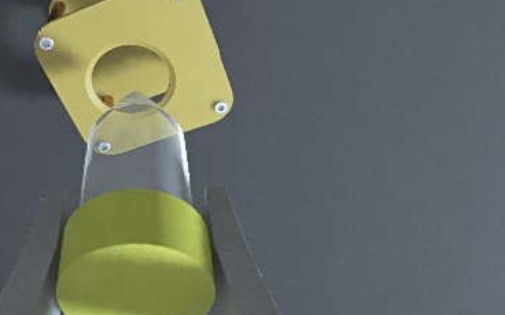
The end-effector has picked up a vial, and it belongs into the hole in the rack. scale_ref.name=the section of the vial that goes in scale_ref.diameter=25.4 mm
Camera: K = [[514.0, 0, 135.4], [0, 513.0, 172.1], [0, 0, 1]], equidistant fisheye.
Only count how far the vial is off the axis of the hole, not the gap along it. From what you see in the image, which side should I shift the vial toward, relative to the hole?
The left

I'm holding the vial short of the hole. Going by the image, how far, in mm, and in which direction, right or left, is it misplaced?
2 mm, right

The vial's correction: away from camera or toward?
Away from the camera.

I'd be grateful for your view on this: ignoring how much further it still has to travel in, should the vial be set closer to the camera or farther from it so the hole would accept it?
farther

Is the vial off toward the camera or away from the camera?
toward the camera
